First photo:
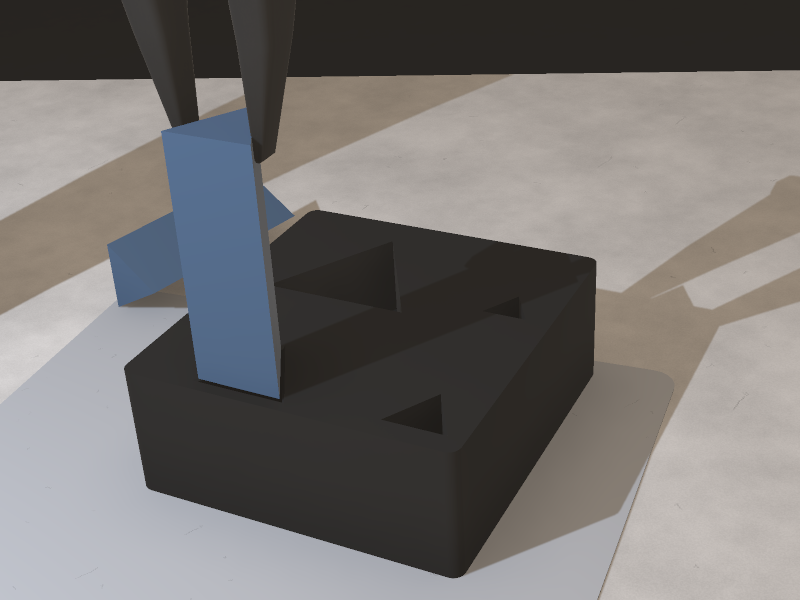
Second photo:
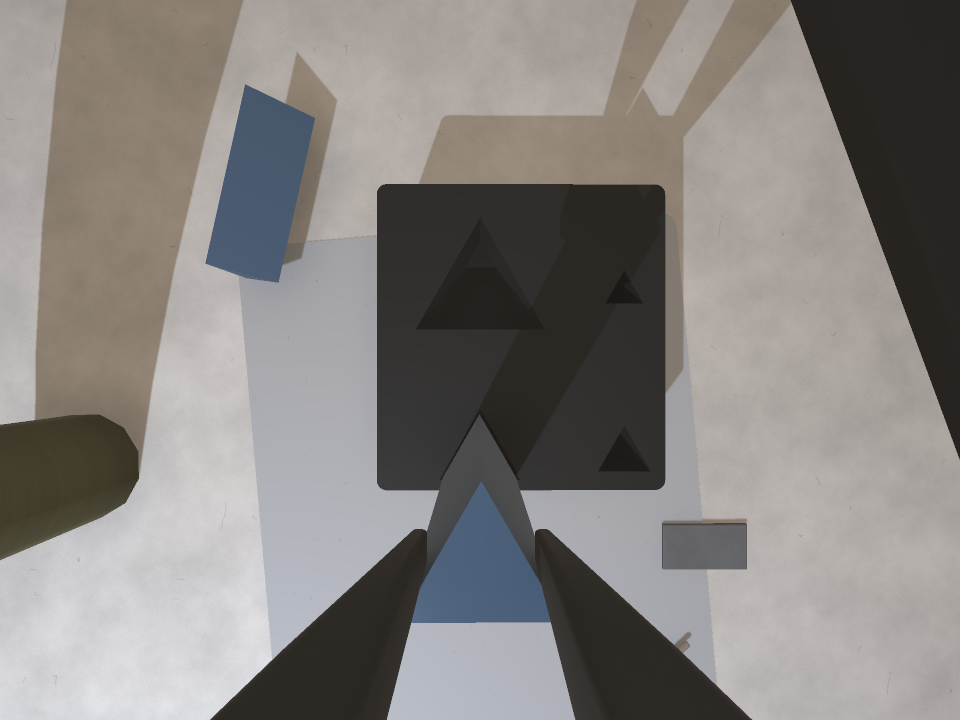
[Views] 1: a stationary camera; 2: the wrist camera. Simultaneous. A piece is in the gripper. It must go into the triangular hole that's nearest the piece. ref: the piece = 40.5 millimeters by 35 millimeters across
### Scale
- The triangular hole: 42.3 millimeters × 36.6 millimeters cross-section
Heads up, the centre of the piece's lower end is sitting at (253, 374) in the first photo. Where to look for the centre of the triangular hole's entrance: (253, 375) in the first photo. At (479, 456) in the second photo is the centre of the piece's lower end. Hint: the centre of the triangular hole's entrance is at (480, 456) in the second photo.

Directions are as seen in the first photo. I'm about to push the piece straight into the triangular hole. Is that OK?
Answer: Yes. It's lined up and straight, so guide it straight in.
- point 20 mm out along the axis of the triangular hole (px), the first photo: (248, 335)
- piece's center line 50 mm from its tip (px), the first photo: (240, 272)
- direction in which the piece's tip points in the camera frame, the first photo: [0.05, 0.86, 0.50]
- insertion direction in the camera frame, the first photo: [0.05, 0.86, 0.50]
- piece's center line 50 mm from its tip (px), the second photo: (479, 487)
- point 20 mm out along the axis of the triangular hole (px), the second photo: (480, 466)
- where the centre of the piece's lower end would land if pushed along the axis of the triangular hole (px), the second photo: (479, 456)
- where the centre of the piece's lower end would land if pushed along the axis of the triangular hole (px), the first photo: (253, 375)
